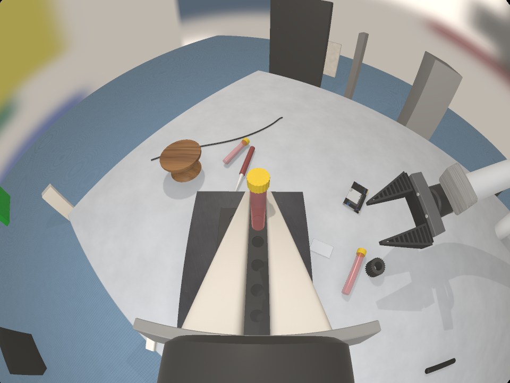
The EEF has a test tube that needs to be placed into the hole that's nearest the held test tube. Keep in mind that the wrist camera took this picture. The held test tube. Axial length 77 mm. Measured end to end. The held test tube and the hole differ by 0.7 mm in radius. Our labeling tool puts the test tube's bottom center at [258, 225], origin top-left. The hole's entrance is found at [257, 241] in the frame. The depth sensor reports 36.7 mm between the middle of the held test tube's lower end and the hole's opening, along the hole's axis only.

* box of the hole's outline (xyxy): [251, 236, 263, 247]
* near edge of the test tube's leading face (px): [258, 230]
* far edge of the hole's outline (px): [257, 236]
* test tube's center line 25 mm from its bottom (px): [258, 213]
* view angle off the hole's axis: 21 deg
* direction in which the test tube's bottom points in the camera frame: [0.01, 0.56, 0.83]
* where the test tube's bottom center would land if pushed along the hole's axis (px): [257, 238]
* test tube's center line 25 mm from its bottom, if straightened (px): [258, 213]
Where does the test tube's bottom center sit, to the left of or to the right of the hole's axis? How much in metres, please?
0.000 m
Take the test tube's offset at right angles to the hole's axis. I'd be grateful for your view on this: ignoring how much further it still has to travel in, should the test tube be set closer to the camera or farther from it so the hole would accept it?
closer
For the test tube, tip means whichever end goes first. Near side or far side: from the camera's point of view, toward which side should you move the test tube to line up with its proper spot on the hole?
Near side
